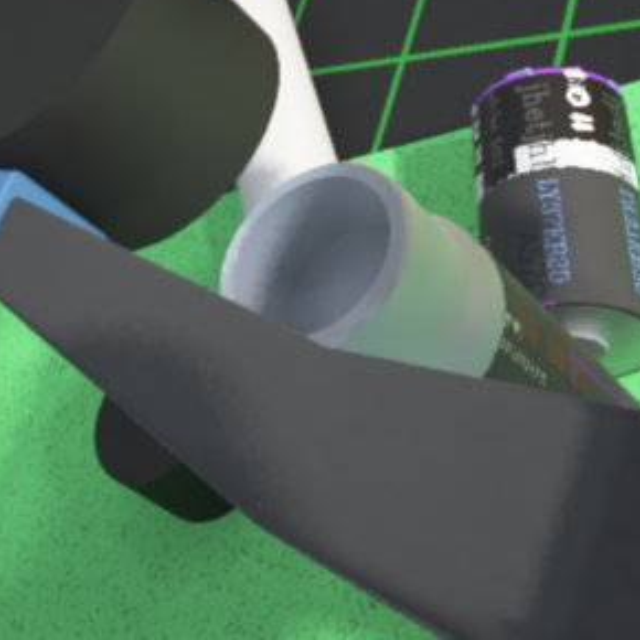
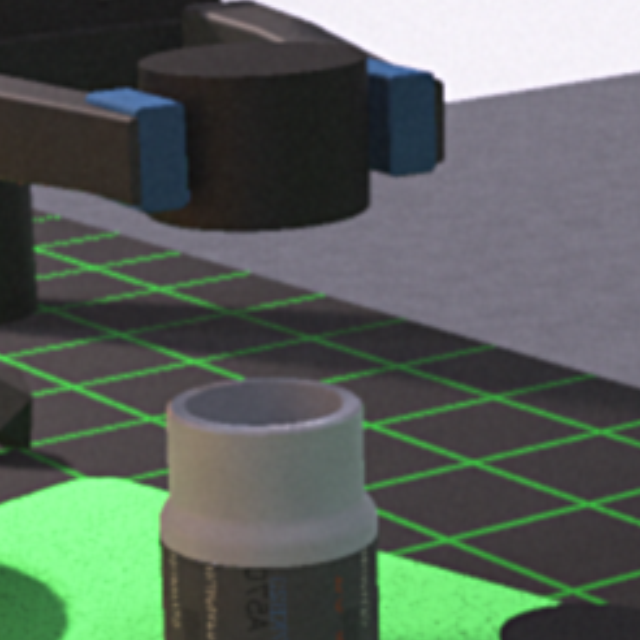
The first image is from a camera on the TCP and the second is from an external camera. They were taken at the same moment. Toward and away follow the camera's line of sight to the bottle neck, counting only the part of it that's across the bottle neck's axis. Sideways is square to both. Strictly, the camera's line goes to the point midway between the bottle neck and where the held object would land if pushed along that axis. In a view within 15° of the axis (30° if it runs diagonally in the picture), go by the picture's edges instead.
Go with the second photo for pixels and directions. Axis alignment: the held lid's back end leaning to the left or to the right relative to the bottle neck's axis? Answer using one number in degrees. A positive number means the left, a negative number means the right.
0
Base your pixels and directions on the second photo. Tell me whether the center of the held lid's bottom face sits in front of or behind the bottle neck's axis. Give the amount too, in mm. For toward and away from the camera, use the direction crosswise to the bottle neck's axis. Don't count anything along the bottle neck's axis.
0.3 mm behind
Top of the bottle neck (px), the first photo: (307, 254)
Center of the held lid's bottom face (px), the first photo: (163, 131)
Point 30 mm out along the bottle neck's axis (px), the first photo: (182, 147)
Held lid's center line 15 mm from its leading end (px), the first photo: (89, 68)
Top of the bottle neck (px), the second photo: (263, 403)
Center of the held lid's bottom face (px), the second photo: (257, 208)
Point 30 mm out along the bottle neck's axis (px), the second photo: (258, 233)
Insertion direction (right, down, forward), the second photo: [0.06, 0.97, 0.22]
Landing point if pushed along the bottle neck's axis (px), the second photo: (263, 402)
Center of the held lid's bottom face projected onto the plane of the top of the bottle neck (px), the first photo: (308, 254)
